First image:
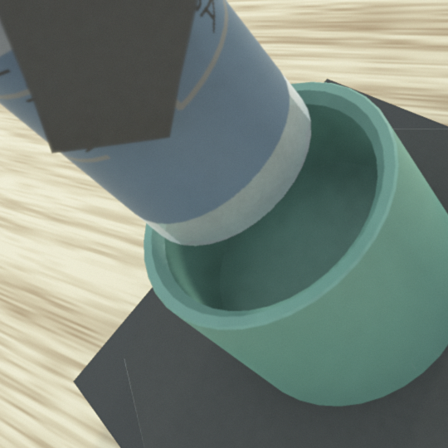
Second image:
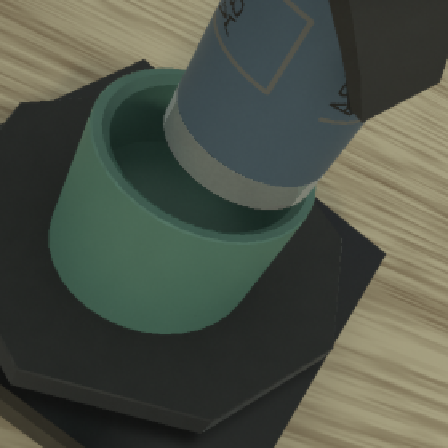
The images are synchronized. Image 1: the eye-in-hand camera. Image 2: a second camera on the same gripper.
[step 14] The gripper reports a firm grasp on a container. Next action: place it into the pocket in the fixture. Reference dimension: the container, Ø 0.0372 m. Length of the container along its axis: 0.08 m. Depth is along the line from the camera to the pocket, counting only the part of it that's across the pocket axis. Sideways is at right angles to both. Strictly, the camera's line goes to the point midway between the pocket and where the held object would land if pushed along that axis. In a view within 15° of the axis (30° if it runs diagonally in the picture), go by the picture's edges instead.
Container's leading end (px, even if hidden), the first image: [228, 166]
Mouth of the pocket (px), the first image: [257, 196]
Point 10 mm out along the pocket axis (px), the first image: [230, 168]
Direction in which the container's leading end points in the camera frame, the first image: [0.59, 0.48, 0.65]
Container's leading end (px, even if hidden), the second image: [241, 150]
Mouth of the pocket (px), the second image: [214, 148]
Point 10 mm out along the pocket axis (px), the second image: [231, 120]
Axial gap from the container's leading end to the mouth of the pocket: 5.5 mm
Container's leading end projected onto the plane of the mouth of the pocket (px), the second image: [231, 165]
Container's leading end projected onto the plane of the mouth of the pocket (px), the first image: [242, 181]
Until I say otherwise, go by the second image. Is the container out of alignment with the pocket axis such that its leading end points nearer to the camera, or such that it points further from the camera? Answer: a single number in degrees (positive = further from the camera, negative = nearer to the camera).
0
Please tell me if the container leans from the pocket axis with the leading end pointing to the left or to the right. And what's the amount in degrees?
Left, 1°
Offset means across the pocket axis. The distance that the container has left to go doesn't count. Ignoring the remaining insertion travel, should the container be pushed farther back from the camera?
Yes.
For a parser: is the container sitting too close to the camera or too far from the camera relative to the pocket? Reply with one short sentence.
It is too close to the camera.
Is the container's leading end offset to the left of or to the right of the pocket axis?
Right
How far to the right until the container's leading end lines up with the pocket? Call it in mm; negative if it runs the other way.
-5.4
